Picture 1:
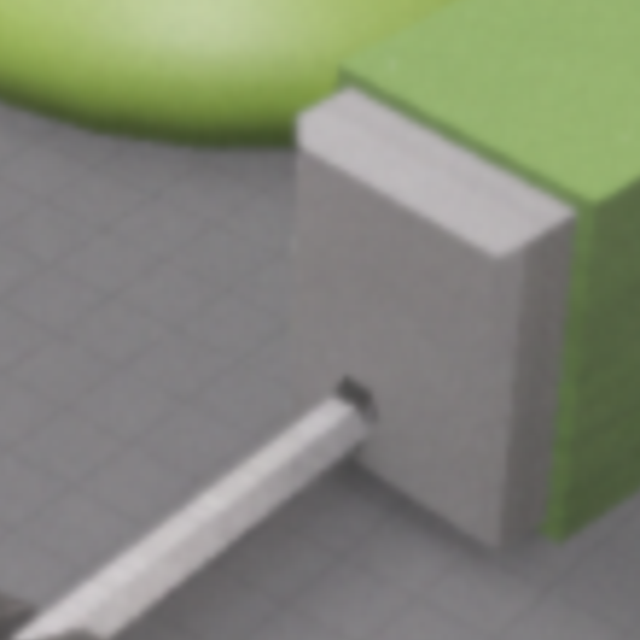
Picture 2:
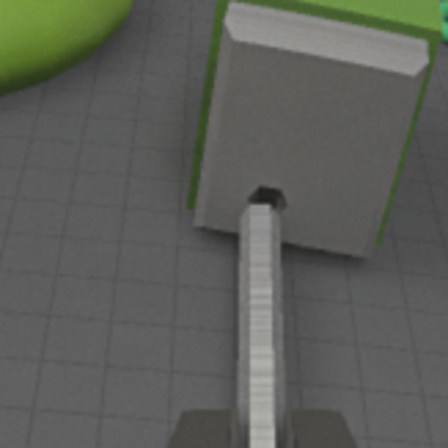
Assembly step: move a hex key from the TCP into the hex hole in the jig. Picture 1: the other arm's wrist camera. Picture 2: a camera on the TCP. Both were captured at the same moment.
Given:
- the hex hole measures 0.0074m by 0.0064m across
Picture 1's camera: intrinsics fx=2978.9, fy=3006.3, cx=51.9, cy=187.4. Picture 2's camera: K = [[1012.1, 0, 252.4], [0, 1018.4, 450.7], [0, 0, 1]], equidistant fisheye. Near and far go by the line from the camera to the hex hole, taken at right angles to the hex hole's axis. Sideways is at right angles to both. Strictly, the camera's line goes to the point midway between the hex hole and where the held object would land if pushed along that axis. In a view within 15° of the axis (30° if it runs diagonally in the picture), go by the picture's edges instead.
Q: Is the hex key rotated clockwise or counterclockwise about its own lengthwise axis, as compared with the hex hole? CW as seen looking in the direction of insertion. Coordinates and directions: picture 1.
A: Counterclockwise

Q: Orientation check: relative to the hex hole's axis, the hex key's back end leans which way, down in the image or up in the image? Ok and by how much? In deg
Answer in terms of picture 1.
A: Down, 5°

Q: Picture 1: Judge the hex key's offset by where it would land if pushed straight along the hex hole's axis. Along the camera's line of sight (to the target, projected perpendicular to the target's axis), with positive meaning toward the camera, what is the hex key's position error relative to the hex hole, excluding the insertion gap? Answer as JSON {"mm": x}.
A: {"mm": -2.9}

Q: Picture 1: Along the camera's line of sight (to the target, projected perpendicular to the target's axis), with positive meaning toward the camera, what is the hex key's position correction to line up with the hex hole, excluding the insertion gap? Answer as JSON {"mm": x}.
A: {"mm": 2.9}

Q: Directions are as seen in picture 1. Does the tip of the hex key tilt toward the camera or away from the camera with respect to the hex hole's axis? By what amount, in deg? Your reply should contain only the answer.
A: Away, 4°

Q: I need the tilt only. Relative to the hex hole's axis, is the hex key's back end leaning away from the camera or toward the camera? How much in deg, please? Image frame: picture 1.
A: Toward, 4°
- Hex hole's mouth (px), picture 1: (356, 404)
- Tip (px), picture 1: (347, 423)
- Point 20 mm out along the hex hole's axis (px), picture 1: (231, 480)
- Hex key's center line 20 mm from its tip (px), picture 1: (236, 508)
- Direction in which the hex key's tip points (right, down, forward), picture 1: [0.68, -0.42, 0.60]
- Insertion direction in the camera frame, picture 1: [0.75, -0.38, 0.54]
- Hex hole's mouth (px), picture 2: (267, 202)
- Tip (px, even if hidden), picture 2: (259, 216)
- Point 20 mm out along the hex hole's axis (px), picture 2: (256, 273)
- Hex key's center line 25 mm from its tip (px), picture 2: (260, 312)
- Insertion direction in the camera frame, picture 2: [0.10, -0.75, 0.65]
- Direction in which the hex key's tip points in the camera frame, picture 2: [0.00, -0.77, 0.64]
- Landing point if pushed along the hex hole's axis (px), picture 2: (260, 214)
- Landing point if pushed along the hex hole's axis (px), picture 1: (350, 421)

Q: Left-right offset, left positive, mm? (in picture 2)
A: 1.0 mm

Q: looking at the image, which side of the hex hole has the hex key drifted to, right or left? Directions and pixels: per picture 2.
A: left
